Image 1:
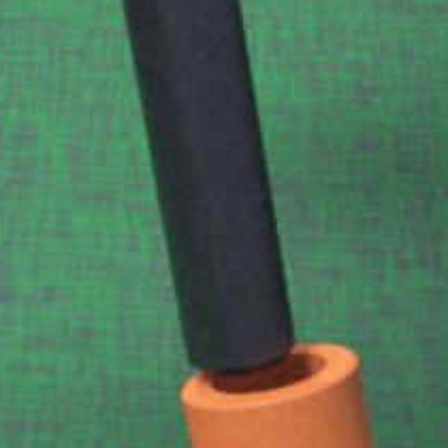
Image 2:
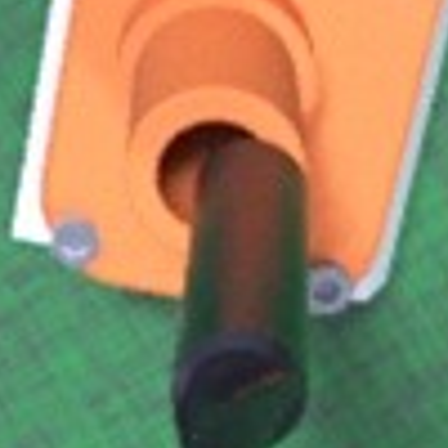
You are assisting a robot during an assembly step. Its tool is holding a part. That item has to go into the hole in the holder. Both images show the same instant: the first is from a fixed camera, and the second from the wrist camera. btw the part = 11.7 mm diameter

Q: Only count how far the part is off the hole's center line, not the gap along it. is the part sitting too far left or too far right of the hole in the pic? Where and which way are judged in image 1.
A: too far left
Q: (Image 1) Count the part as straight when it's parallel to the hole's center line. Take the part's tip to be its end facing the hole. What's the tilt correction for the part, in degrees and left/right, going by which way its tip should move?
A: 2° right
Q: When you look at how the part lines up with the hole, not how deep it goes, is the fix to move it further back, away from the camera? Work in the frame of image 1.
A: No
